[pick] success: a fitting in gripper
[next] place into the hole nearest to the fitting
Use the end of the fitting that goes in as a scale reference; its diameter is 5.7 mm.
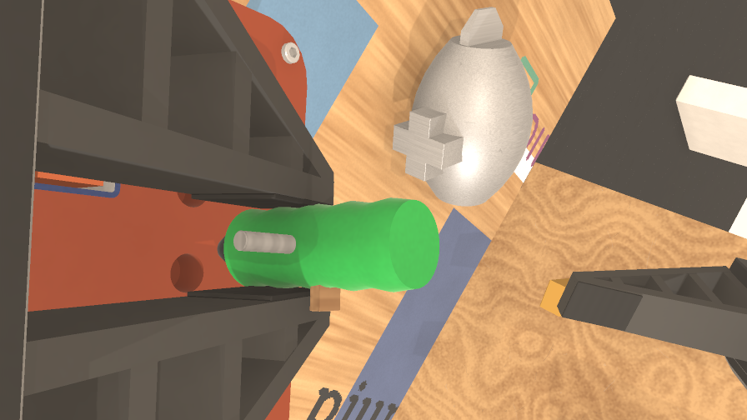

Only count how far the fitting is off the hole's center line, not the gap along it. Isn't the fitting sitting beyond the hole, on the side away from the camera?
No
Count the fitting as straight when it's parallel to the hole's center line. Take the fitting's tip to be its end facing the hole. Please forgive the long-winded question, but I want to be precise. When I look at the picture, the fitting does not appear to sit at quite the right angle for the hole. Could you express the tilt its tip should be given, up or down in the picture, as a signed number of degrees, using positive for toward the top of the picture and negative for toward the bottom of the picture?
+2°
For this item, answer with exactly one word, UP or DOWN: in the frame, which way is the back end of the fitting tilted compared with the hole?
UP
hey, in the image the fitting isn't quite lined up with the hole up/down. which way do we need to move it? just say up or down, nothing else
down
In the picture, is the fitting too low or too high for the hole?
It's too high in the picture.
